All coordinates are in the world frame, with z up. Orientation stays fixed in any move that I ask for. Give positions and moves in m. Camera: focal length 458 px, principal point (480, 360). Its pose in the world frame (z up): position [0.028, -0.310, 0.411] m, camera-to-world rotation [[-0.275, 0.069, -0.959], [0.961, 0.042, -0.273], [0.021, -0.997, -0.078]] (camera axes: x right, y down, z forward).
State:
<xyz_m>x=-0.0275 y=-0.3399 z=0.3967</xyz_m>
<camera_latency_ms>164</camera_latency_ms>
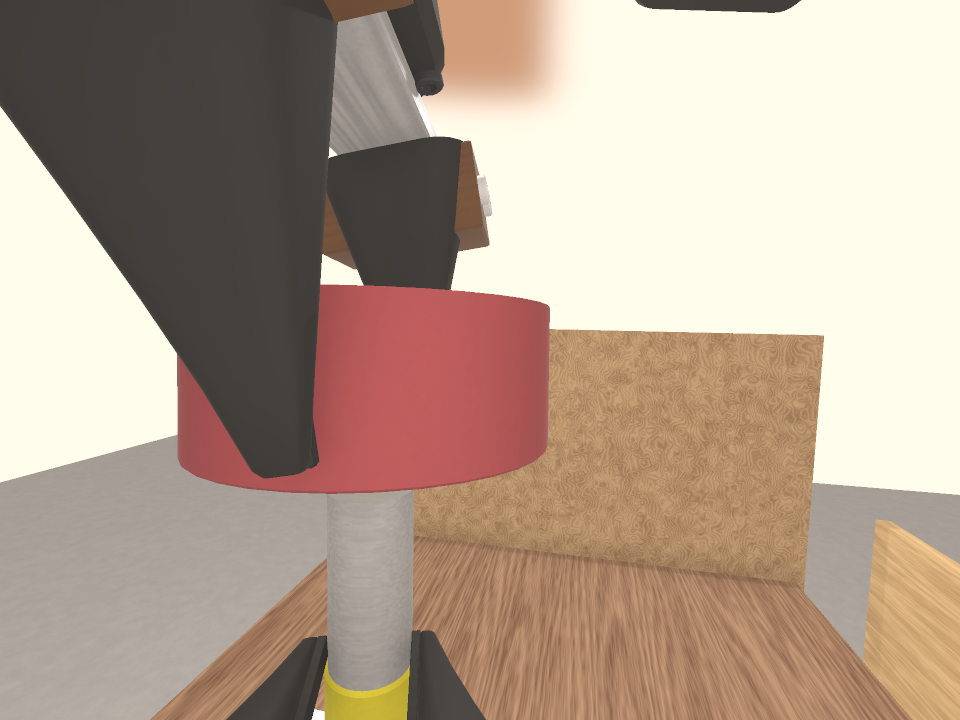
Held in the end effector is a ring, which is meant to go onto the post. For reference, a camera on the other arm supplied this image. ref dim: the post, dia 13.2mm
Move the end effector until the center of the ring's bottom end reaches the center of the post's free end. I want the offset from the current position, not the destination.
x=-0.0074 y=-0.0052 z=-0.0096
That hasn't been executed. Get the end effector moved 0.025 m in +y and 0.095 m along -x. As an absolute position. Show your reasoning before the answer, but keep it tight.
Now at x=-0.0275 y=-0.3399 z=0.3967
Move by x=-0.0950 y=0.0250 z=0.0000
x: -0.0275 - 0.0950 = -0.1225
y: -0.3399 + 0.0250 = -0.3149
z: 0.3967 + 0.0000 = 0.3967
Final answer: x=-0.1225 y=-0.3149 z=0.3967
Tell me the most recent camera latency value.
164 ms
